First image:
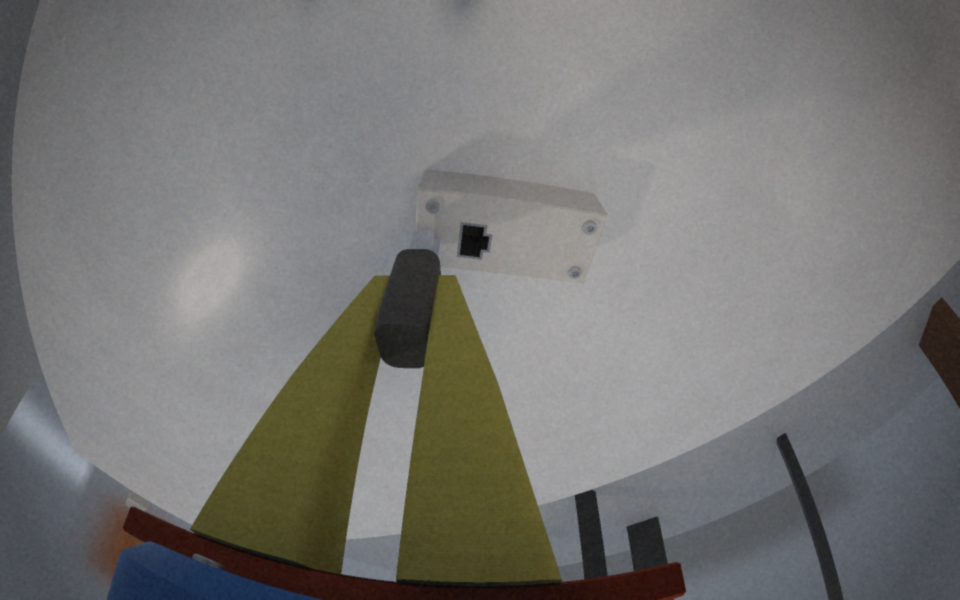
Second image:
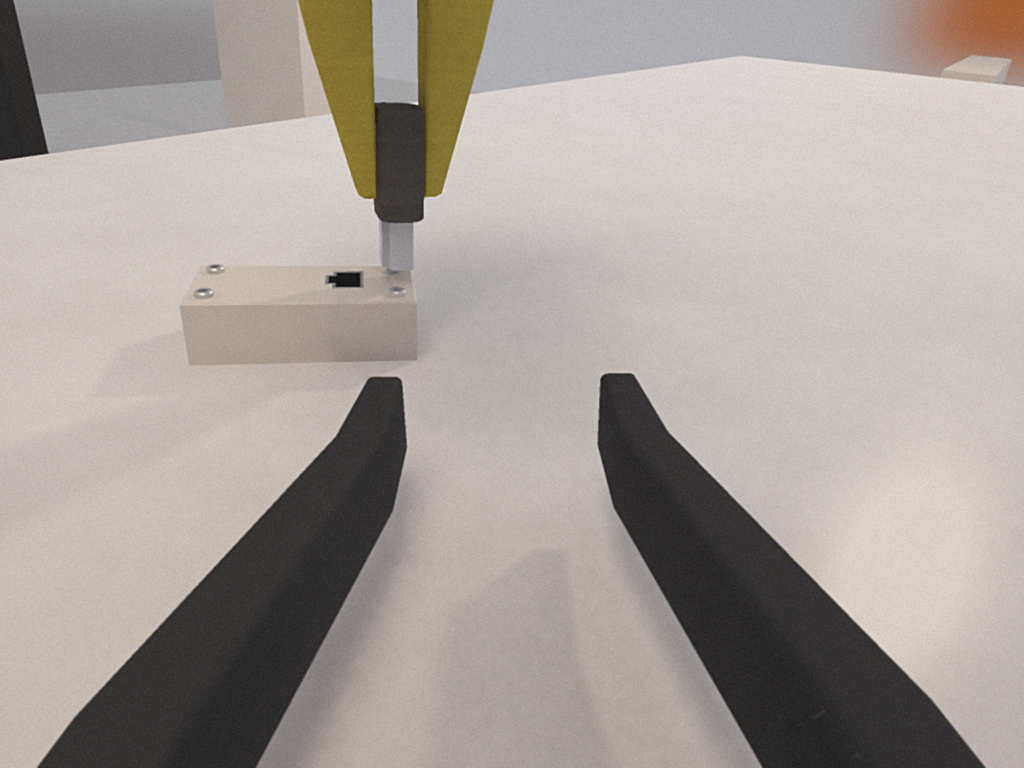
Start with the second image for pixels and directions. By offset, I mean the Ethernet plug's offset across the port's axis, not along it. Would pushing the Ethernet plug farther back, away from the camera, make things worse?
Yes

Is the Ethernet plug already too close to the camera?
No

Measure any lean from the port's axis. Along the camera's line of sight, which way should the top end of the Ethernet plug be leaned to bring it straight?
Toward the camera

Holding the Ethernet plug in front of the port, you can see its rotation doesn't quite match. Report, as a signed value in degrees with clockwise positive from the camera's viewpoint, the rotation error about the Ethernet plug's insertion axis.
-8 degrees

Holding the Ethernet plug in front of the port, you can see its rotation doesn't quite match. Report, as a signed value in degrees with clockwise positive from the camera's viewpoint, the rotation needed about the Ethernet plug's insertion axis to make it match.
+8 degrees

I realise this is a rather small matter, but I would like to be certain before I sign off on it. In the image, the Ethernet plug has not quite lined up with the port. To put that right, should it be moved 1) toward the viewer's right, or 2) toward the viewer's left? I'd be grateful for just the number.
2
